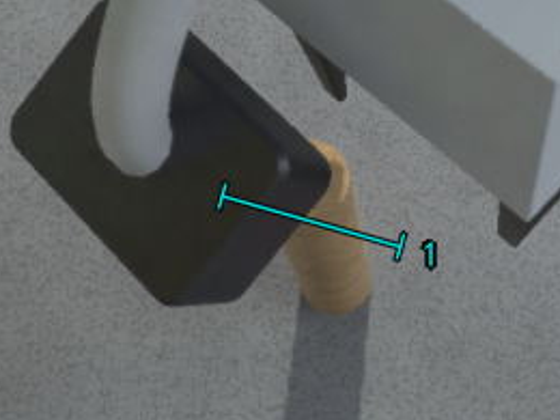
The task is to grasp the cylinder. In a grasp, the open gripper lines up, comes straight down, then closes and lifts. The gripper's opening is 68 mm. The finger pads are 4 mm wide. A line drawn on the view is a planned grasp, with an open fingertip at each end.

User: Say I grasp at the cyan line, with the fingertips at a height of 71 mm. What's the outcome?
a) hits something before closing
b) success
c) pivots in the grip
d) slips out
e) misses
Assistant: b
